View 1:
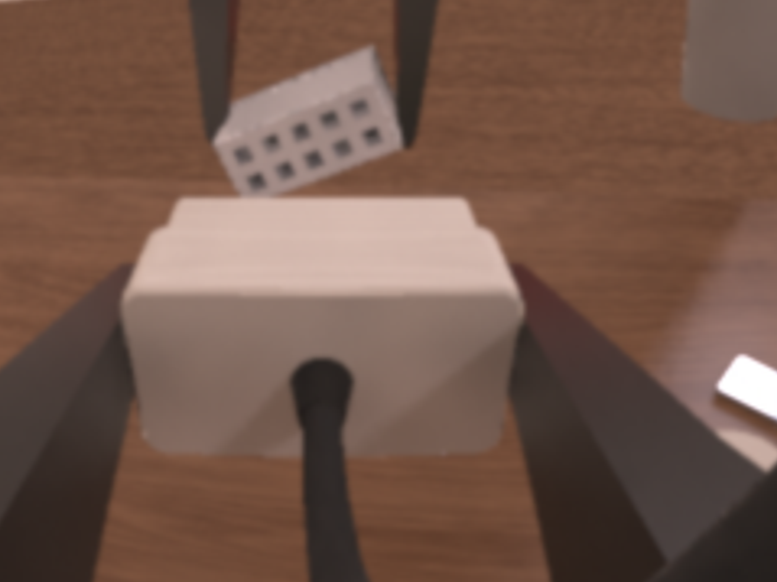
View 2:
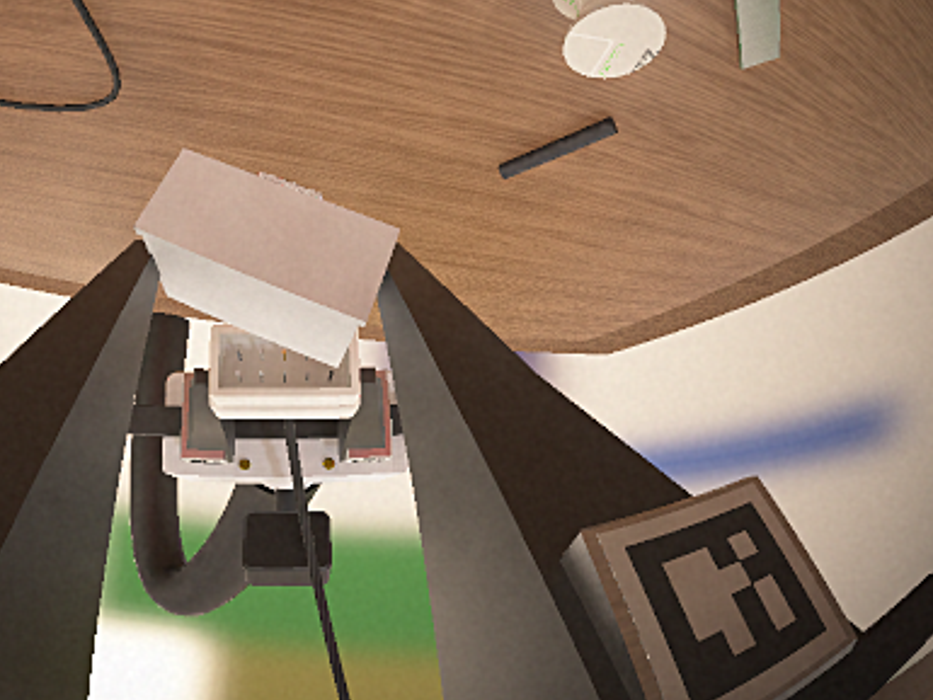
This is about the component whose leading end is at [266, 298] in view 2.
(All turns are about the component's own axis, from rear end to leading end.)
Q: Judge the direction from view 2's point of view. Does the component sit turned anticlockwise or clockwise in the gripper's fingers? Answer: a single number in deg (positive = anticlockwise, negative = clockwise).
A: -23.4
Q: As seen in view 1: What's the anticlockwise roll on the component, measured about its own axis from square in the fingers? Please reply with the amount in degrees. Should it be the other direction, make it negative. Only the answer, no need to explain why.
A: 23.4
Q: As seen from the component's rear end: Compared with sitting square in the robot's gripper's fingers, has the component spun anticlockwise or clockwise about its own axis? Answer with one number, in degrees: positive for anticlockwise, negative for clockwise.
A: -23.4
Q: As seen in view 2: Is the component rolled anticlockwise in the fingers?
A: no
